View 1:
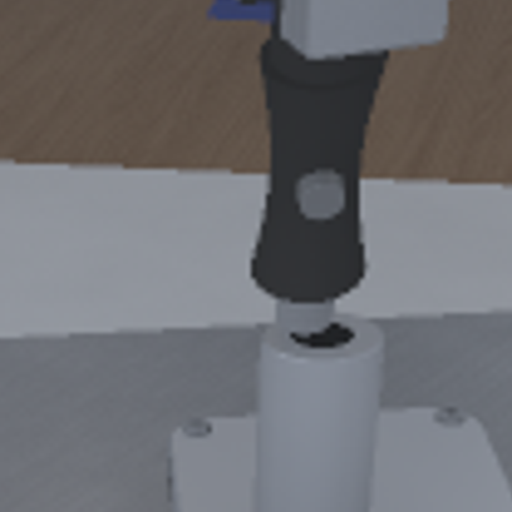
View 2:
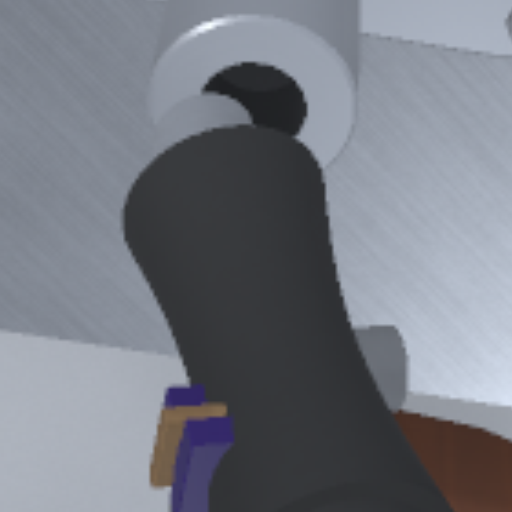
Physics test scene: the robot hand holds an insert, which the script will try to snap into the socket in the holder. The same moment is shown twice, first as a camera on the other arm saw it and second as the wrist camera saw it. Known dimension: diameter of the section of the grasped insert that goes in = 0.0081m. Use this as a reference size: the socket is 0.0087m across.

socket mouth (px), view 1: (322, 334)
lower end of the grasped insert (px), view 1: (304, 316)
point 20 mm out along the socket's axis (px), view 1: (331, 196)
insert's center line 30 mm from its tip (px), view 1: (317, 136)
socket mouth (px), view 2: (252, 108)
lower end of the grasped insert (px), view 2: (201, 132)
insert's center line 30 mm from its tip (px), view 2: (291, 420)
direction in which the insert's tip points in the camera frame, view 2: [-0.27, -0.48, 0.83]
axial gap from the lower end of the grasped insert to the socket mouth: 1 mm
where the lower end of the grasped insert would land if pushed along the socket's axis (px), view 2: (203, 123)
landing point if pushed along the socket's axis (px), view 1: (303, 324)
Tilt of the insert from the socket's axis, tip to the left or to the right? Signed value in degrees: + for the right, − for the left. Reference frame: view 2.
-17
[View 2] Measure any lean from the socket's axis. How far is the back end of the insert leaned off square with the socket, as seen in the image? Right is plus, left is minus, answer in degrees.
17°
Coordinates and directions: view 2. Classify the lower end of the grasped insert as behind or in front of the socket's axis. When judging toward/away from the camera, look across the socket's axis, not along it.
behind
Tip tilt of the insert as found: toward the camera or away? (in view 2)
As found, the tip is tilted 3° toward the camera.
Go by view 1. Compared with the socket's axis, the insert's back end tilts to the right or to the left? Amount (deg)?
right, 1°
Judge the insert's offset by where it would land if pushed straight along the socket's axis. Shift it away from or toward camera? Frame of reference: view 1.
Toward
